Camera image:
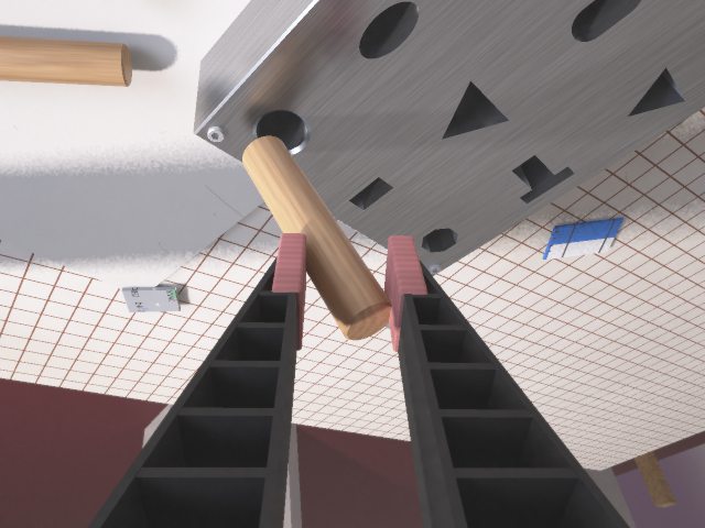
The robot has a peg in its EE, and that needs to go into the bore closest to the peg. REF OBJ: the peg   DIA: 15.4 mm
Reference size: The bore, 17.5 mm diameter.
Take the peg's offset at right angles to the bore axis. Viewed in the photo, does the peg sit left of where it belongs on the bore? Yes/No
Yes
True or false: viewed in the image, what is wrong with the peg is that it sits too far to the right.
False
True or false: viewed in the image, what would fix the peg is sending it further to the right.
True
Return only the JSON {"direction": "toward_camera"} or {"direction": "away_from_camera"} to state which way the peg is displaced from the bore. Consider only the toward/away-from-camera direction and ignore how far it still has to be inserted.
{"direction": "away_from_camera"}
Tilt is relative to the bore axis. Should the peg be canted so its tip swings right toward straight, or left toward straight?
Right
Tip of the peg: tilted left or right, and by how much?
Left by 21.1°
